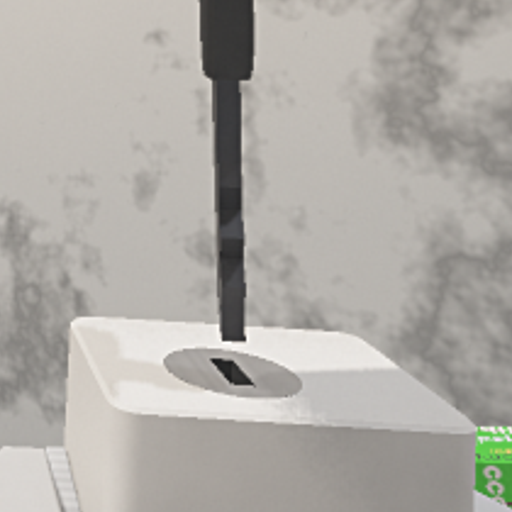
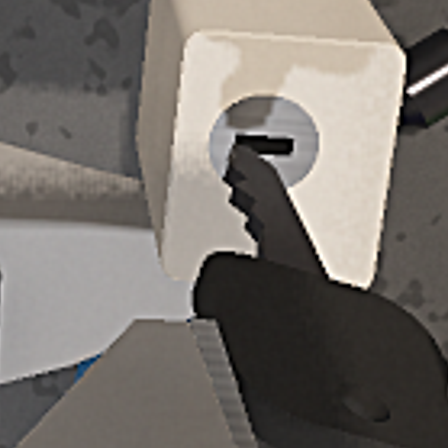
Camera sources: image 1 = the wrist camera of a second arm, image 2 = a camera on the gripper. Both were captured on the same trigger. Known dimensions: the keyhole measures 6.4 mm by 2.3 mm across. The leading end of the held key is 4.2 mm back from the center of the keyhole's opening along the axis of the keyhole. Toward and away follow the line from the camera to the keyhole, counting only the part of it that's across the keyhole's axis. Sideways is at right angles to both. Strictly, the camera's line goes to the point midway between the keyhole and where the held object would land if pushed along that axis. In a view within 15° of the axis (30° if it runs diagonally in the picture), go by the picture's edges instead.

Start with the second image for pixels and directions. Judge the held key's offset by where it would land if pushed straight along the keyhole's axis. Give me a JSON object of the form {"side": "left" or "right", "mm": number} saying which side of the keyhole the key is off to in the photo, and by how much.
{"side": "left", "mm": 3}
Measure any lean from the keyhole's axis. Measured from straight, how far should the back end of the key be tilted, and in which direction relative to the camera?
2.5°, away from the camera
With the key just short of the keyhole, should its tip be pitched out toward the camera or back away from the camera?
Out toward the camera
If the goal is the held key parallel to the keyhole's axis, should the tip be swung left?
No
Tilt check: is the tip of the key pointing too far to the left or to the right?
left
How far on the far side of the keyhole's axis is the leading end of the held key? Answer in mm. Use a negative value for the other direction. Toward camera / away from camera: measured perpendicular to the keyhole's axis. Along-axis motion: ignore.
-3
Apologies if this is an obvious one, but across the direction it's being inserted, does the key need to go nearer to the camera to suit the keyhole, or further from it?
further
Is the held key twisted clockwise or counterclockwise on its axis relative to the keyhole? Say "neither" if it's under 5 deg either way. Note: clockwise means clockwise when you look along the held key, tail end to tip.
Clockwise
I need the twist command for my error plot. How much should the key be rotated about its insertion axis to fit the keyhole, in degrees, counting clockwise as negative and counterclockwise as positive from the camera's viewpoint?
13.2°
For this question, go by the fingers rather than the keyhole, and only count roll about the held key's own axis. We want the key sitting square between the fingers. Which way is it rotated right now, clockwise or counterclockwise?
Right now it's rotated clockwise, by 13.2°.
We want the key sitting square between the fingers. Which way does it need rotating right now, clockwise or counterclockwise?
It needs rotating counterclockwise, by 13.2°.
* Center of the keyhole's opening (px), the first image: (231, 372)
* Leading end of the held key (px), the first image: (232, 338)
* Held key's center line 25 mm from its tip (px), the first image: (224, 54)
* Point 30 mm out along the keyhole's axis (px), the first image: (245, 45)
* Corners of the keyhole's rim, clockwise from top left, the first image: (208, 358), (232, 360), (256, 386), (230, 384)
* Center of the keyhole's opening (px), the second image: (263, 145)
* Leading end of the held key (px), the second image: (238, 153)
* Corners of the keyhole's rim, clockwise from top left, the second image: (235, 133), (294, 137), (291, 156), (233, 152)
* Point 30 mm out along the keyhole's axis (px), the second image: (336, 338)
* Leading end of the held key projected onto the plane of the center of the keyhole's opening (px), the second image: (231, 131)
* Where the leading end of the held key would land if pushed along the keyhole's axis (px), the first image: (230, 387)
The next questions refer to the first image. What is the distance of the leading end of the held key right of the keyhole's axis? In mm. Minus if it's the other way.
0
